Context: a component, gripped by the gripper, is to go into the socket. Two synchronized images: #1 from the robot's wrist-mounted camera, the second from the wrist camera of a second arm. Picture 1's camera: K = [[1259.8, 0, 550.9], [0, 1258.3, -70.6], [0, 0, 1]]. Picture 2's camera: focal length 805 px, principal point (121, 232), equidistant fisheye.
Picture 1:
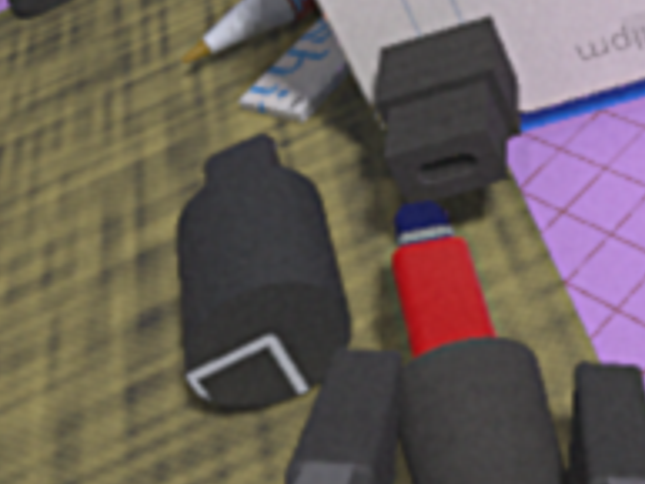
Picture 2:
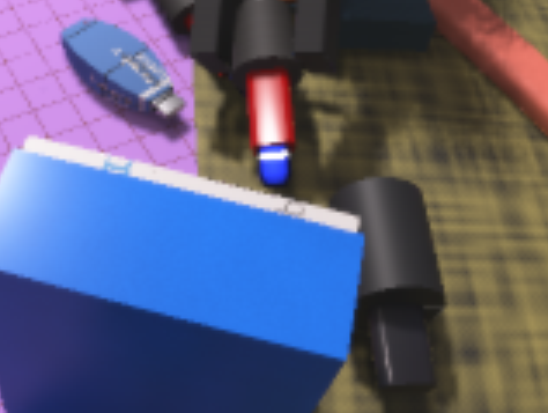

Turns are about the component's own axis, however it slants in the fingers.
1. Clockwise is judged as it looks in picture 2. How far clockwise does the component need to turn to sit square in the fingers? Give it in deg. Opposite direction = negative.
-5.7

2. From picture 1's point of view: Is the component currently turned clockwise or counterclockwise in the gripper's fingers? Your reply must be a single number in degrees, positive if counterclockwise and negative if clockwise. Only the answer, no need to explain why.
5.7

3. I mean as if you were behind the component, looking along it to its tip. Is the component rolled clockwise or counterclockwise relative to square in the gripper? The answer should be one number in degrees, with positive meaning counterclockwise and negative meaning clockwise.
5.7
